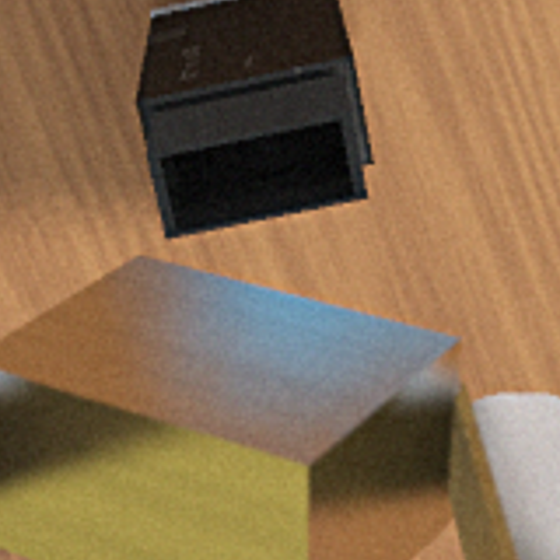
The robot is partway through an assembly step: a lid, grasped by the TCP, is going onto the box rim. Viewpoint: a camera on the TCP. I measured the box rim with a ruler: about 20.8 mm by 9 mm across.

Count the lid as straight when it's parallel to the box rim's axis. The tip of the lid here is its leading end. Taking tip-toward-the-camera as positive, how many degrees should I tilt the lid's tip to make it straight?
-4 degrees
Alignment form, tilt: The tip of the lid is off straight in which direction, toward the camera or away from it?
The tip is off straight by 4° toward the camera.
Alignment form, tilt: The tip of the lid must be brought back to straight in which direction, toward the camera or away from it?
The tip must be brought back 4° away from the camera.
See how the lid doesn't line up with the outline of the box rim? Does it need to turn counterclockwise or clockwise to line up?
counterclockwise
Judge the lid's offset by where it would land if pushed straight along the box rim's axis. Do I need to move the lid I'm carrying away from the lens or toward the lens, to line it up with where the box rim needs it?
I need to move it away from the lens.
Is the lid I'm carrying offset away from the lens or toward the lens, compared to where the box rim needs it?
It's offset toward the lens.
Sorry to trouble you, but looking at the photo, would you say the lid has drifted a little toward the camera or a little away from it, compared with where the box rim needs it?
toward
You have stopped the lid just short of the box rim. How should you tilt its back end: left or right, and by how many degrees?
Right, 34°
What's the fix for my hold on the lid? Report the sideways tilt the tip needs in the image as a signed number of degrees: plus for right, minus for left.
-34°
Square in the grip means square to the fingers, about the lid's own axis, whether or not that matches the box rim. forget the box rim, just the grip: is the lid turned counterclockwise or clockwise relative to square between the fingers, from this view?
counterclockwise
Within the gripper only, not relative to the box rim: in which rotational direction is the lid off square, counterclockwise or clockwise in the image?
Counterclockwise
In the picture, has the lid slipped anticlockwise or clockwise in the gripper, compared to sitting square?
anticlockwise
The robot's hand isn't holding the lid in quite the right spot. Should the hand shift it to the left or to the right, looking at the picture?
It should shift it to the left.
